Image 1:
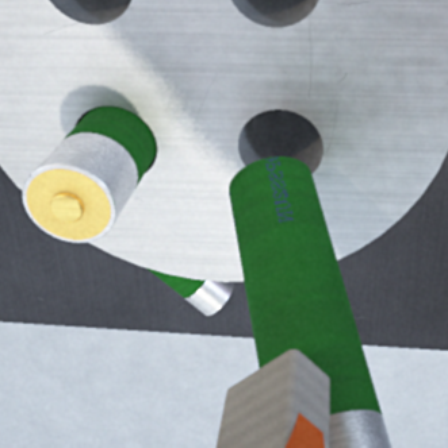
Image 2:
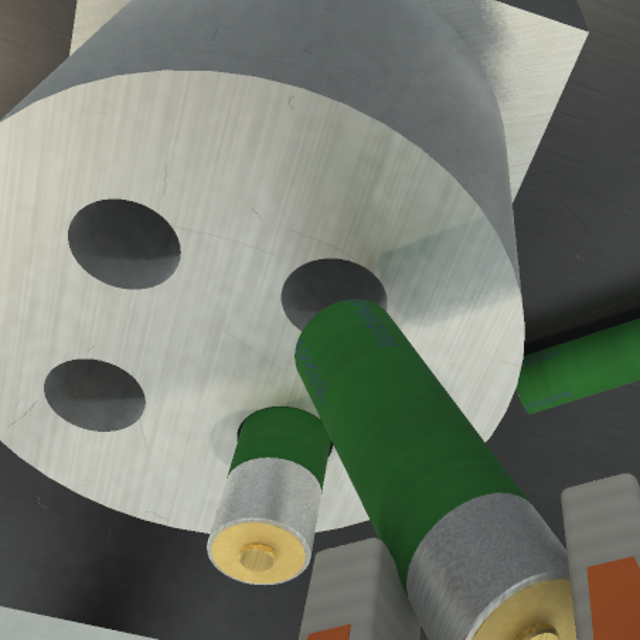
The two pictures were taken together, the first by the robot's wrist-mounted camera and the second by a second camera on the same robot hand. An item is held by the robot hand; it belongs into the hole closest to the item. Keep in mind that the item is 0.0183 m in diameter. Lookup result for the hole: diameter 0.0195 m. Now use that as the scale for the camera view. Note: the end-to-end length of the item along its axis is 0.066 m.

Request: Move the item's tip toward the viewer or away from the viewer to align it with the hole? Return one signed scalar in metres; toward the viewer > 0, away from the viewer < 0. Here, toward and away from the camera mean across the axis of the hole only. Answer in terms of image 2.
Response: 0.0017

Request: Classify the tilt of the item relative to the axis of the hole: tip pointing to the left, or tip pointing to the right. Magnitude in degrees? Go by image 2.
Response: 23 degrees left

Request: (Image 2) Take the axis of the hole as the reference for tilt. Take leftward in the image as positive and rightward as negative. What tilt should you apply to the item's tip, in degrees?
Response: -23°

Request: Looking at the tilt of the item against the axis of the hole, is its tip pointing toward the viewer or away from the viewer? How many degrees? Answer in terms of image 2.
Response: 15 degrees away

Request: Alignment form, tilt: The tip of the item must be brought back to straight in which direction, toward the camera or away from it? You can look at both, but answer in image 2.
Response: The tip must be brought back 15° toward the camera.
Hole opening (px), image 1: (280, 148)
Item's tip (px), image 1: (270, 183)
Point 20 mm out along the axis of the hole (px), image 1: (268, 196)
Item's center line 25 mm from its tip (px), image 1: (294, 285)
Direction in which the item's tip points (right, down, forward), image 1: [-0.24, -0.72, 0.65]
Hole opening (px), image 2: (334, 301)
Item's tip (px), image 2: (345, 345)
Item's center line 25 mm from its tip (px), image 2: (396, 429)
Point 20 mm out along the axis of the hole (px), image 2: (317, 381)
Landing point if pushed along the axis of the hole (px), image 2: (351, 311)
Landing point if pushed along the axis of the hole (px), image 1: (275, 161)

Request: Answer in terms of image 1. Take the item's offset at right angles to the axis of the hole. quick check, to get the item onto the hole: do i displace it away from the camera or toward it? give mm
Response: toward the camera, 3.8 mm

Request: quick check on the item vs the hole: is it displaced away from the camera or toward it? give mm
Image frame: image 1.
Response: away from the camera, 3.8 mm
